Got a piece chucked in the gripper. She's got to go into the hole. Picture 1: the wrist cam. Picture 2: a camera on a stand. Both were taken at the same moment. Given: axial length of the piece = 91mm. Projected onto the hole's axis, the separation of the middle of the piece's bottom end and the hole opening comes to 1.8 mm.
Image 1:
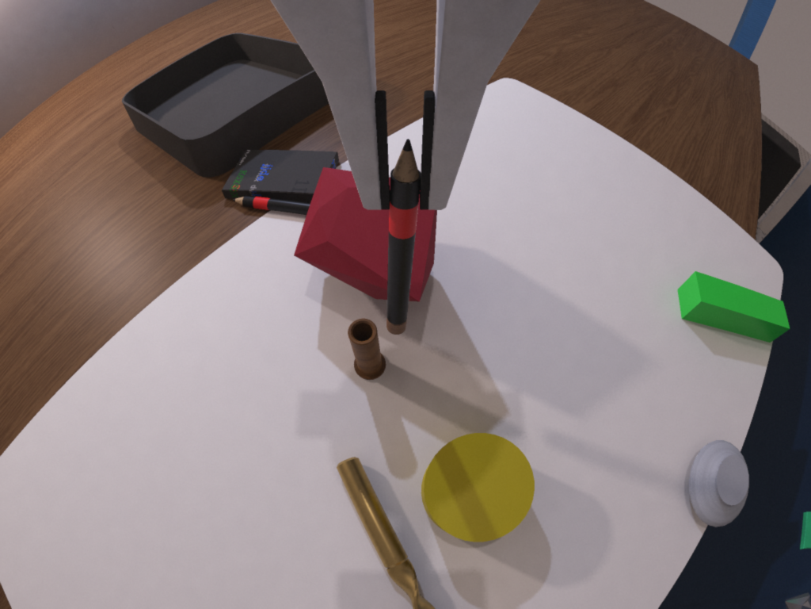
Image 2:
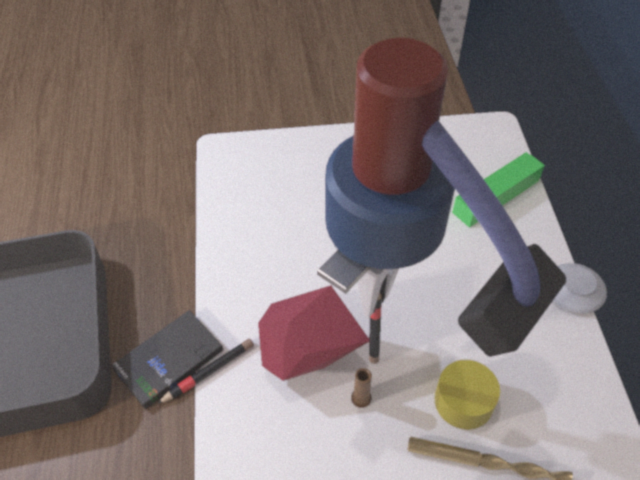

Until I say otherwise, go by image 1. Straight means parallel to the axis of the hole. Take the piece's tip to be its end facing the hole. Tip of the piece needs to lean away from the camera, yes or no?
Yes

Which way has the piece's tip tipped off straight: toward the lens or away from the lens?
Toward the lens, by 4.3°.

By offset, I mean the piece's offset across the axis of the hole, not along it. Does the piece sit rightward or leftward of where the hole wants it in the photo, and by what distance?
Rightward, 15 mm

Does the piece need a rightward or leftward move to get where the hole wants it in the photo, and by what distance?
Leftward, 15 mm

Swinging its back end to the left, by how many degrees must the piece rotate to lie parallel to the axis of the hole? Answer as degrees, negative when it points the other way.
3.4

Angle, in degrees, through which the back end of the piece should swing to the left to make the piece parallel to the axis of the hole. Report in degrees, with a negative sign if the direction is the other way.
3.4
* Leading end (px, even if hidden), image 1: [396, 327]
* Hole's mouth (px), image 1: [362, 331]
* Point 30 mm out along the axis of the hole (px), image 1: [354, 295]
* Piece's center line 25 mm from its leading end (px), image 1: [398, 293]
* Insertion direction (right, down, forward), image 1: [0.00, 0.49, 0.87]
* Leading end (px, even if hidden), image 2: [374, 359]
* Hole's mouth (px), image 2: [363, 375]
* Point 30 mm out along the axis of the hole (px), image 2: [365, 356]
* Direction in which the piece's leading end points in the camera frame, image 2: [0.04, 0.68, 0.73]
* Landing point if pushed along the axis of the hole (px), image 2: [373, 360]
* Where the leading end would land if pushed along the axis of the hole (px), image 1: [396, 329]

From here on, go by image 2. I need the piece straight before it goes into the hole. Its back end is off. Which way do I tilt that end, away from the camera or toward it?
Toward the camera.

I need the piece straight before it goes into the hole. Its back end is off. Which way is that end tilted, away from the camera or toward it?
Away from the camera.
